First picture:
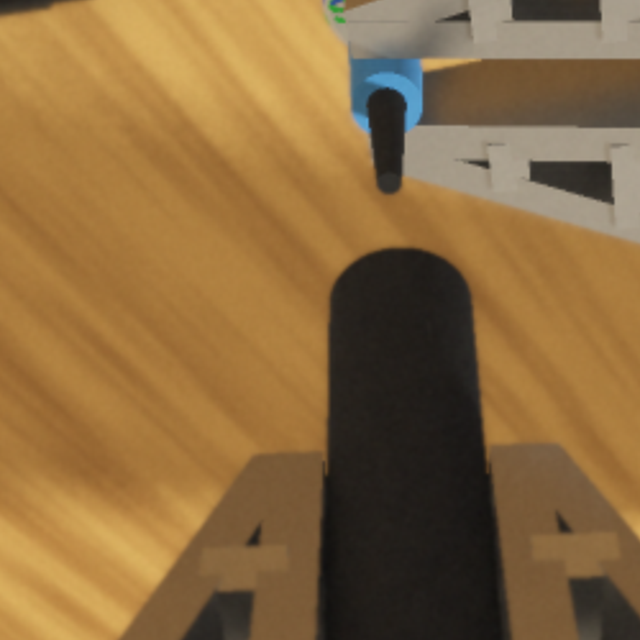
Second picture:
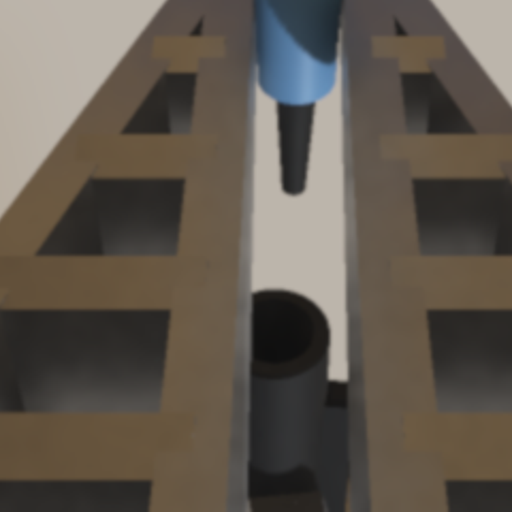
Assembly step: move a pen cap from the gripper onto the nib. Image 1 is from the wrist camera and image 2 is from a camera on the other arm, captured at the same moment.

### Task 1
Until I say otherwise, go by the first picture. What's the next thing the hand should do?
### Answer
Shift the pen cap 1 mm away from the camera. Then guide it straight on.
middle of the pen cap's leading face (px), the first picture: (400, 304)
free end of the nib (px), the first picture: (389, 184)
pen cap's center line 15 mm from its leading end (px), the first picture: (406, 462)
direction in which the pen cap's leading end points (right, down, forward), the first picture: [-0.04, -0.70, 0.71]
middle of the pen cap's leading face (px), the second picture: (274, 330)
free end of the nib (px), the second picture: (293, 186)
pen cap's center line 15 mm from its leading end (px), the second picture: (272, 438)
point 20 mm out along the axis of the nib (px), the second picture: (289, 355)
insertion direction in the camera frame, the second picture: [0.02, -0.78, -0.62]
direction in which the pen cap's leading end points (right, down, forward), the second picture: [0.02, -0.78, -0.62]
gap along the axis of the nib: 16 mm
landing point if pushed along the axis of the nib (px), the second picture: (276, 192)
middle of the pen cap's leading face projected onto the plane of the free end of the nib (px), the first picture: (395, 167)
